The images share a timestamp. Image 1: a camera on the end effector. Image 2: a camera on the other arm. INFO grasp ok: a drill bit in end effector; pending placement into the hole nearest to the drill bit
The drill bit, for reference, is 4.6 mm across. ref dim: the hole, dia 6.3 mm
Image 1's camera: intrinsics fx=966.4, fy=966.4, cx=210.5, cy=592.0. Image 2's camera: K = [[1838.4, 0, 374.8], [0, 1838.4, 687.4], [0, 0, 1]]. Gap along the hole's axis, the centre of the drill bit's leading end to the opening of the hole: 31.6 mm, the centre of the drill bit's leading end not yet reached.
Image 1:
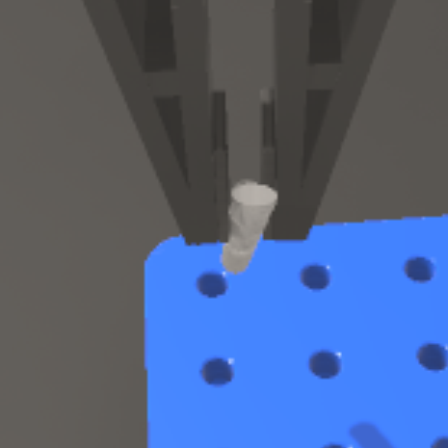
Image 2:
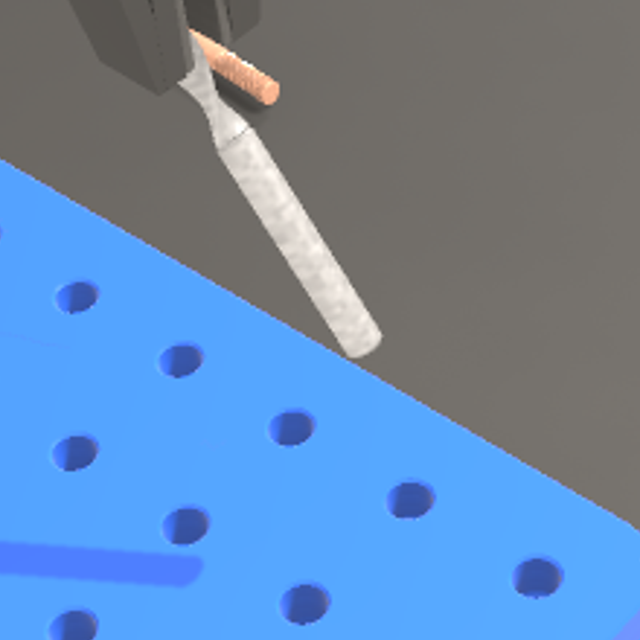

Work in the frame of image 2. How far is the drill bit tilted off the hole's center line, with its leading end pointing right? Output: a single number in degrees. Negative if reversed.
25
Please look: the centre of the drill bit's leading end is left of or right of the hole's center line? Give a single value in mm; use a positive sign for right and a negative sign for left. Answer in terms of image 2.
-3.1
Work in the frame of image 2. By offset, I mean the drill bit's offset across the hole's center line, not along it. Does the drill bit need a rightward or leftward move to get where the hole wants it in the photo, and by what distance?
Rightward, 3.1 mm
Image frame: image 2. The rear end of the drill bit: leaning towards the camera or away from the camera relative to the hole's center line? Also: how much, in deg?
Away, 25°
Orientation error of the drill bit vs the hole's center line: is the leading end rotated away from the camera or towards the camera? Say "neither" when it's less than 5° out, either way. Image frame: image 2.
Towards
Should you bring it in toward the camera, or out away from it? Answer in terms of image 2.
Out away from it
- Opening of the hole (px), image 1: (218, 371)
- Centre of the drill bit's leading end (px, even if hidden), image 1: (235, 259)
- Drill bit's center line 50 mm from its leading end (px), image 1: (248, 214)
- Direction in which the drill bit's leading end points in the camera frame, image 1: [-0.01, -0.23, 0.97]
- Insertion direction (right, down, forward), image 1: [0.05, 0.36, 0.93]
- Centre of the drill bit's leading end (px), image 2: (366, 348)
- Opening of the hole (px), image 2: (408, 498)
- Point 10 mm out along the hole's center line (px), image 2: (403, 448)
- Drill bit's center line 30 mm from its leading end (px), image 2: (224, 123)
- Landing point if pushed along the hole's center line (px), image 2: (386, 517)
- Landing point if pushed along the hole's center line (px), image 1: (239, 370)
